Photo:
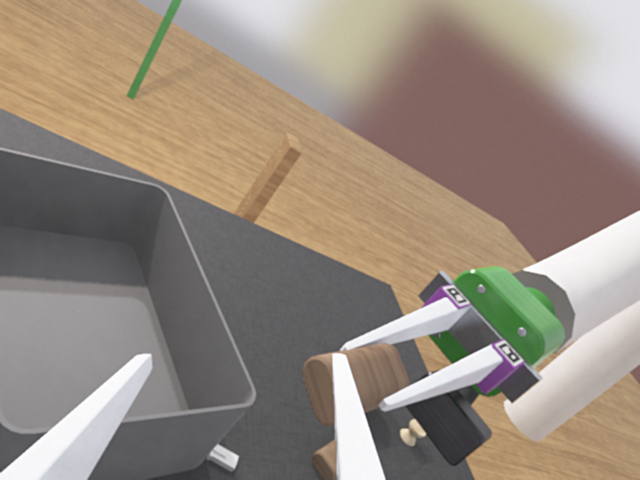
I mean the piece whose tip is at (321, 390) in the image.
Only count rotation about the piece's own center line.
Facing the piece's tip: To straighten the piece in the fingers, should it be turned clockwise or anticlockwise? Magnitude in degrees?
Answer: 19.5 deg anticlockwise
